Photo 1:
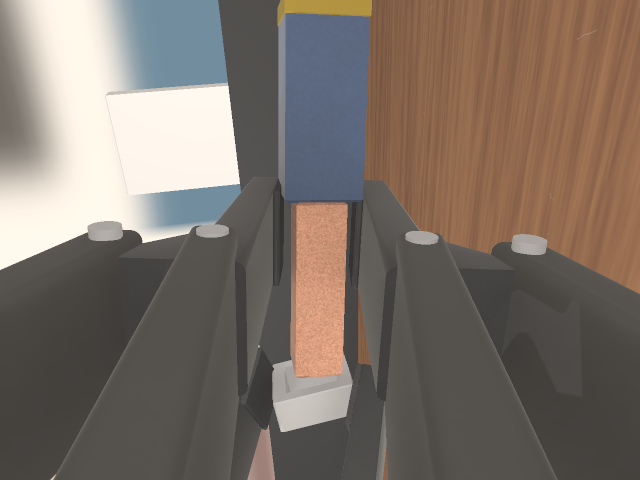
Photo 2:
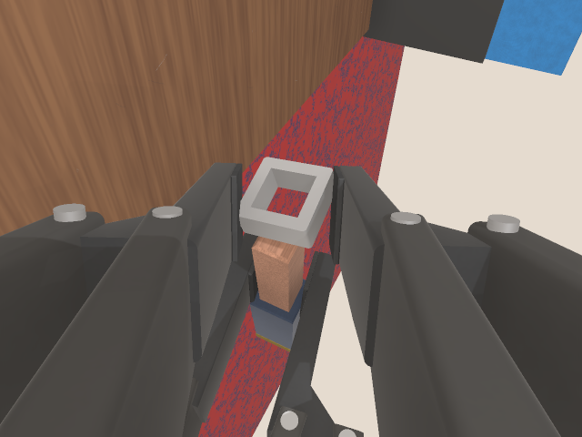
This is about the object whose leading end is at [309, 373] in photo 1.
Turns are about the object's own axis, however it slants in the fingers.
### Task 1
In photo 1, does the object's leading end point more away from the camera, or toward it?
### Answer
Toward
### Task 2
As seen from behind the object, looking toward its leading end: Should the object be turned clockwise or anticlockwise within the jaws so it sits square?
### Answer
Anticlockwise
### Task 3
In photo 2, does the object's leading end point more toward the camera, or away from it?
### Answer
Away
